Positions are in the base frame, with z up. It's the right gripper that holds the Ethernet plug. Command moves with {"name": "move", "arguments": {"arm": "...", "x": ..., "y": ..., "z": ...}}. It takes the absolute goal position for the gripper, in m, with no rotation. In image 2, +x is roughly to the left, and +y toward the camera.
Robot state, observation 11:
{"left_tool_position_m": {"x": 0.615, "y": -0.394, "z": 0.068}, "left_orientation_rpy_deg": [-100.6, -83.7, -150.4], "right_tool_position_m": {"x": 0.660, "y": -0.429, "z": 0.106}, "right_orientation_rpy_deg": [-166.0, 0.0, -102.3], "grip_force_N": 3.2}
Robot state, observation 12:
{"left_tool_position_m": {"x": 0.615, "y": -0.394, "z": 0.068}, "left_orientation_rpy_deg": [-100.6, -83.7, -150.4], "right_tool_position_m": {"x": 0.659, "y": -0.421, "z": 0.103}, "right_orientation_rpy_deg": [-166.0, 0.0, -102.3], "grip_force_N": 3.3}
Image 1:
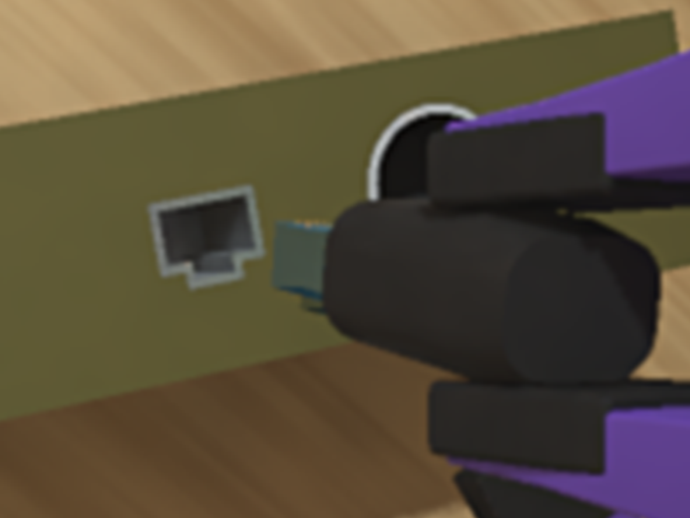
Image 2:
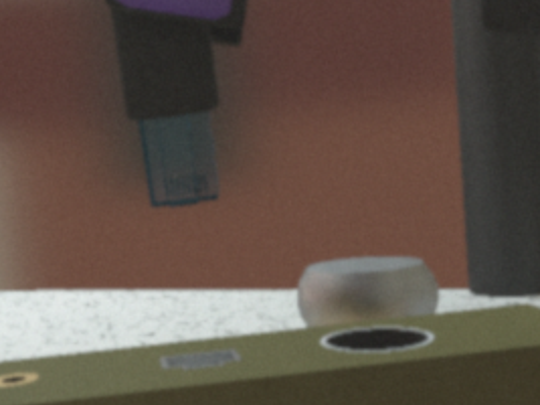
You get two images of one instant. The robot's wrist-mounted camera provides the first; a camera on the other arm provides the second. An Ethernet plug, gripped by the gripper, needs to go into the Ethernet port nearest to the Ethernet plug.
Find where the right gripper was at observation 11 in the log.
{"x": 0.660, "y": -0.429, "z": 0.106}
